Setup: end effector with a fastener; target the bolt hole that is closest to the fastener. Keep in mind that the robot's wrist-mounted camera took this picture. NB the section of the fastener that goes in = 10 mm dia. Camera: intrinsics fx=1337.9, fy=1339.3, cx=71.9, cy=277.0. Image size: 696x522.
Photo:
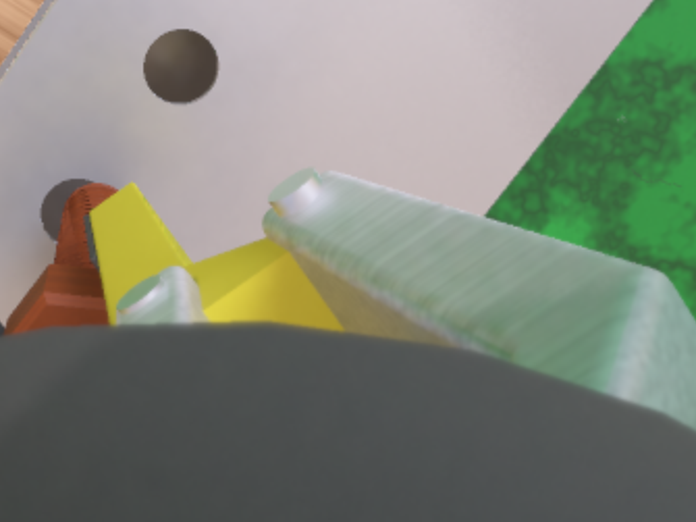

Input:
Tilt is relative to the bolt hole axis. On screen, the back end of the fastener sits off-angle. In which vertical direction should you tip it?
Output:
Up
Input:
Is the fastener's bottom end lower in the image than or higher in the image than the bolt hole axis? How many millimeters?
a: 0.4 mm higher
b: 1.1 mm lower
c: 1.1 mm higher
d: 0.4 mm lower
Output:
c
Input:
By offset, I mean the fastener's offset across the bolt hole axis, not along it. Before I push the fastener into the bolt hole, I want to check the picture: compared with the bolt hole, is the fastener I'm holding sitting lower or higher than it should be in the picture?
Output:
higher
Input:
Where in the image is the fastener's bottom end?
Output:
(97, 213)
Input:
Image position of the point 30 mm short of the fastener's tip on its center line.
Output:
(84, 307)
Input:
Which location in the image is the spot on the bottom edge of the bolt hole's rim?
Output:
(77, 250)
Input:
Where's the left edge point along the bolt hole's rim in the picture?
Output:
(40, 214)
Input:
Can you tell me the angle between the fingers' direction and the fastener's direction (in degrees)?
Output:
11 degrees
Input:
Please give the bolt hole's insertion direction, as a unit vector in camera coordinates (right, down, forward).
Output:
[-0.03, -0.27, 0.96]
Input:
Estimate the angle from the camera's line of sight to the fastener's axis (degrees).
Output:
23 degrees
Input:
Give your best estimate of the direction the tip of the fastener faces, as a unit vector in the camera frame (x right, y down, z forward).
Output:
[0.07, -0.43, 0.90]
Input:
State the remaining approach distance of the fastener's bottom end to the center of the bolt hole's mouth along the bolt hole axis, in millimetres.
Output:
Can't tell exactly when looking along the axis: about 0 to 20 mm. A look from the side would settle it.
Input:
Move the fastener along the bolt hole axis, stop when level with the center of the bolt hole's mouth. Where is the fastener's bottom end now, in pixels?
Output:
(96, 207)
